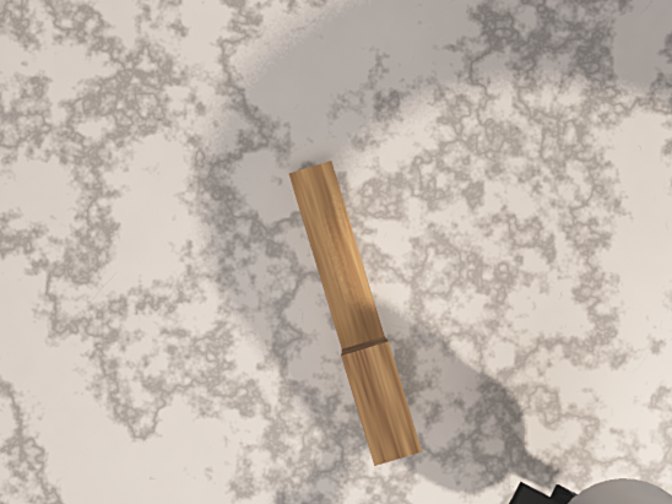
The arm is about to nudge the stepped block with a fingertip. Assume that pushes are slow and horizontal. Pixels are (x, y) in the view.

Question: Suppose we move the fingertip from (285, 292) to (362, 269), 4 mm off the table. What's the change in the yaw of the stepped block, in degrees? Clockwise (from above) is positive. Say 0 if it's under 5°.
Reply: 24
